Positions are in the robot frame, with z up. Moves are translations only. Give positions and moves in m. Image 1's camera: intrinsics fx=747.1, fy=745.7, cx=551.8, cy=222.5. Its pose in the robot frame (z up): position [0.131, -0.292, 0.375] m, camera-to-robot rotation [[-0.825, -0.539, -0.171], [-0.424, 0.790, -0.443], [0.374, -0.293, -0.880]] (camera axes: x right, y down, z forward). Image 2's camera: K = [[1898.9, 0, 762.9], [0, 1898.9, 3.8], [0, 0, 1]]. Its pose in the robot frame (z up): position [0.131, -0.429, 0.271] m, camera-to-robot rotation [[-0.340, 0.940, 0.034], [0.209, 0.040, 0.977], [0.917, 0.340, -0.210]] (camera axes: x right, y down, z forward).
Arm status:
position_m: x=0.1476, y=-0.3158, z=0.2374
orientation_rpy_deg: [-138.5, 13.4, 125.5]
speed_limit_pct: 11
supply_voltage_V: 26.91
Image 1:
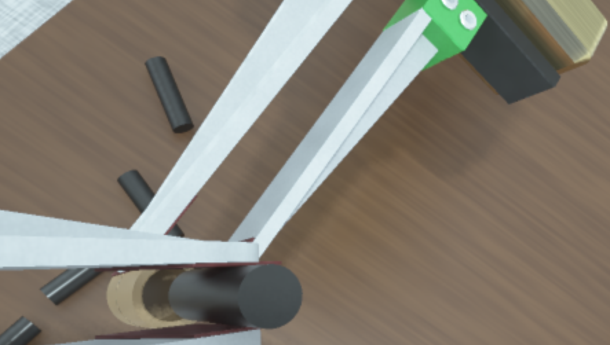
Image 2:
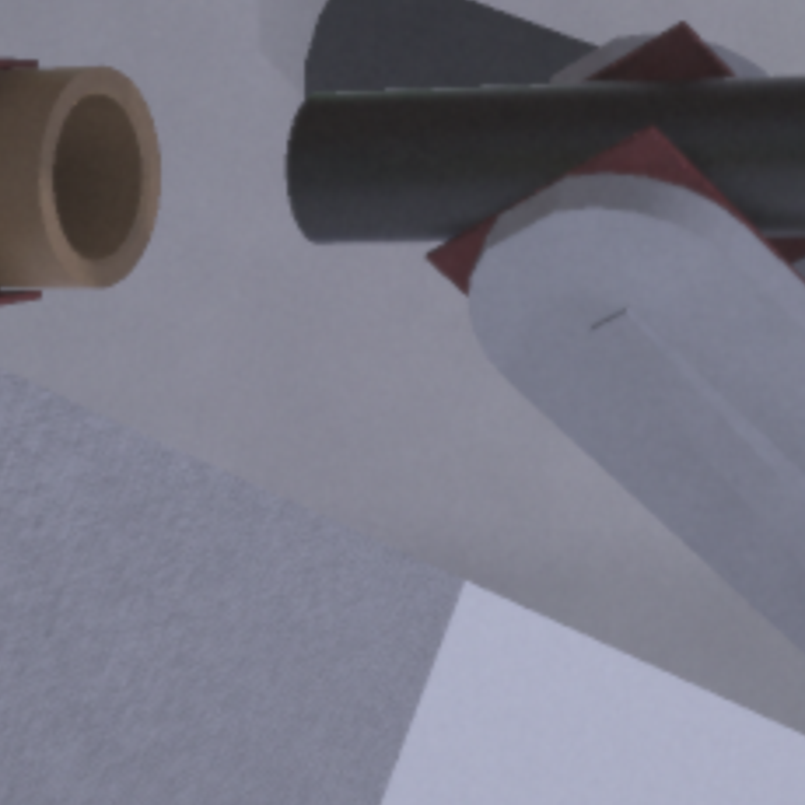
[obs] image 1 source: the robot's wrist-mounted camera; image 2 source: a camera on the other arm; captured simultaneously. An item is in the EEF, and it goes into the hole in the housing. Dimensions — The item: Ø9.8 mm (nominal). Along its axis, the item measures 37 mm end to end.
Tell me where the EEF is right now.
x=0.1476, y=-0.3158, z=0.2374
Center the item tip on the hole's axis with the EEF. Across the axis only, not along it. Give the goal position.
x=0.1478, y=-0.3157, z=0.2375
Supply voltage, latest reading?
26.91 V
